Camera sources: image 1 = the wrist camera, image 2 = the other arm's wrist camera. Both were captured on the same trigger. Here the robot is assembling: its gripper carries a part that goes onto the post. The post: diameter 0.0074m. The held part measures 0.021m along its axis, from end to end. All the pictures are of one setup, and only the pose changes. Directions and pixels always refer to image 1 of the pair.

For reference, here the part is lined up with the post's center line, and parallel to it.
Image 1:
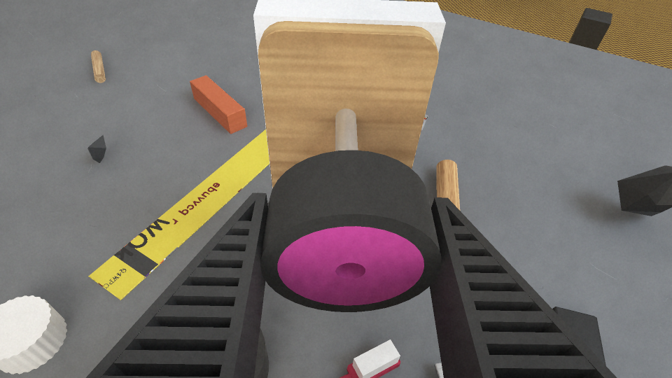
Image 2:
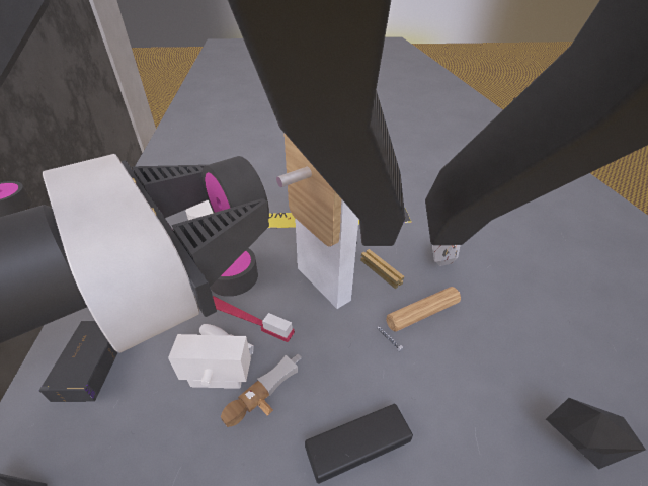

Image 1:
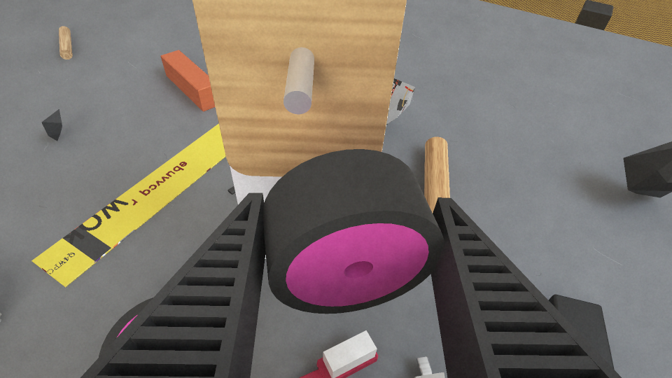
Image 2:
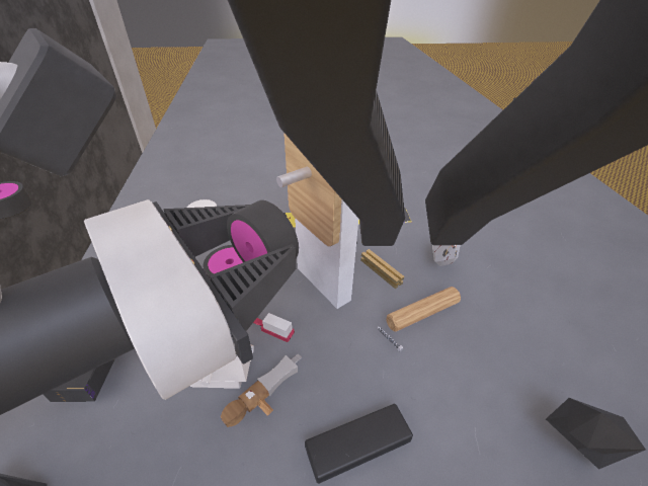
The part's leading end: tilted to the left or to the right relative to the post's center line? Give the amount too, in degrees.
11 degrees left
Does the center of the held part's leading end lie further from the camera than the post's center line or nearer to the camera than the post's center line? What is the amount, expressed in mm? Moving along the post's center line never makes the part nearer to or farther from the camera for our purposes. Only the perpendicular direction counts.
26.5 mm further
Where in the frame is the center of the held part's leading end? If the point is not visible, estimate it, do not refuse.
[341, 207]
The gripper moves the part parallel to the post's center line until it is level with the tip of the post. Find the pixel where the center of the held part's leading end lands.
[341, 175]
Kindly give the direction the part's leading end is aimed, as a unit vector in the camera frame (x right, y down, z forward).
[-0.20, -0.72, 0.67]
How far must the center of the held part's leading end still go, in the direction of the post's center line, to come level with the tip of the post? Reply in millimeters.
13.2 mm

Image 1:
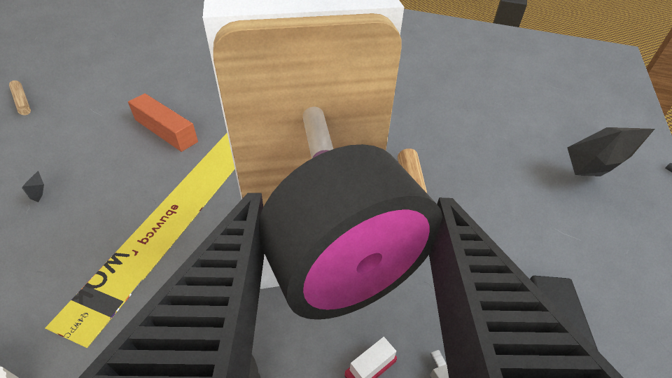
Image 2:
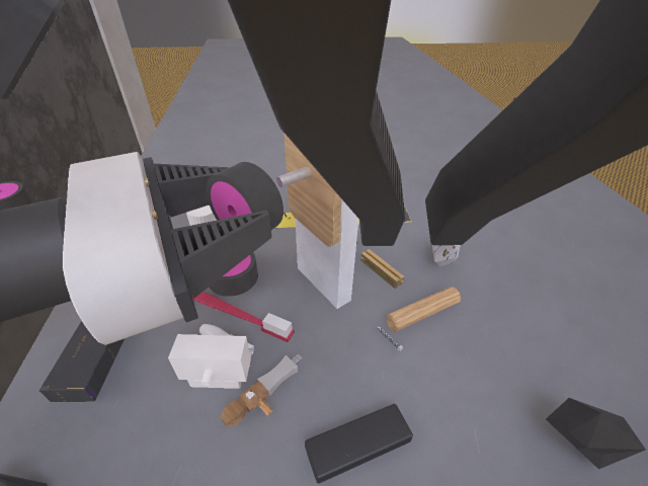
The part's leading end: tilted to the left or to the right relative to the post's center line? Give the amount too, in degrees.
16 degrees left
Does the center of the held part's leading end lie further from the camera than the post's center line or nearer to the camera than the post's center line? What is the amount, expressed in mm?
4.3 mm further
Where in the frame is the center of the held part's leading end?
[332, 208]
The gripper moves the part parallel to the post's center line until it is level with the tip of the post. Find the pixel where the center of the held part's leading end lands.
[323, 169]
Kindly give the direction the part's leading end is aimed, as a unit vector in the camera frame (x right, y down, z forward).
[-0.46, -0.64, 0.62]
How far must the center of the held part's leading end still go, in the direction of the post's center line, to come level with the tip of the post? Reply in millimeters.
16.5 mm
